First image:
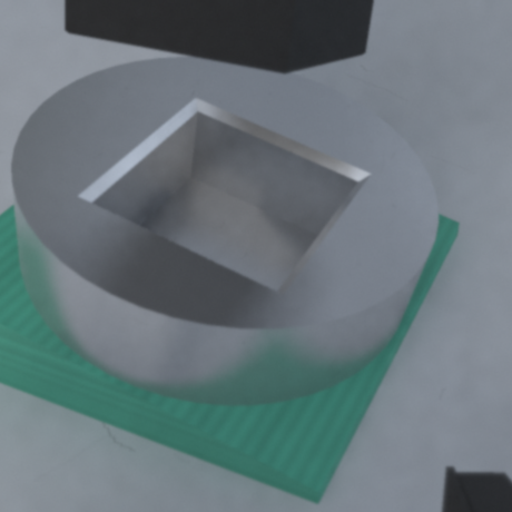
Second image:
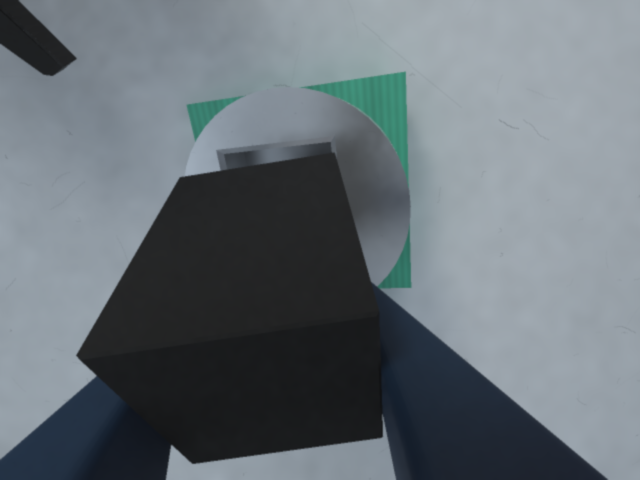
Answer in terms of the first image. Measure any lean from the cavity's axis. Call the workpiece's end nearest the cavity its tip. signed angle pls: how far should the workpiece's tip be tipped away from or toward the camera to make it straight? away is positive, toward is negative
+22°

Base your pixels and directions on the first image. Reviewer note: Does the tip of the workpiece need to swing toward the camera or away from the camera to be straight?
The tip needs to swing 22° away from the camera.

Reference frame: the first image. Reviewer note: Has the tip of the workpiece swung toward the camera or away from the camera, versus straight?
The tip has swung 22° toward the camera.

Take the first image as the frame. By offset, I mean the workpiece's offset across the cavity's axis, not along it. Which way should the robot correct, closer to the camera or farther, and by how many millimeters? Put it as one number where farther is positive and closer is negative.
-2 mm

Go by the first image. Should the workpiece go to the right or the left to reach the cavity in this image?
The right

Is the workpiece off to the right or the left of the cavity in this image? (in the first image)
The left

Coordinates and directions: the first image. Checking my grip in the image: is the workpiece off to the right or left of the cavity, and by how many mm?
Left, 5 mm

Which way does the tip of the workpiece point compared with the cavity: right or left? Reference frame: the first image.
Right
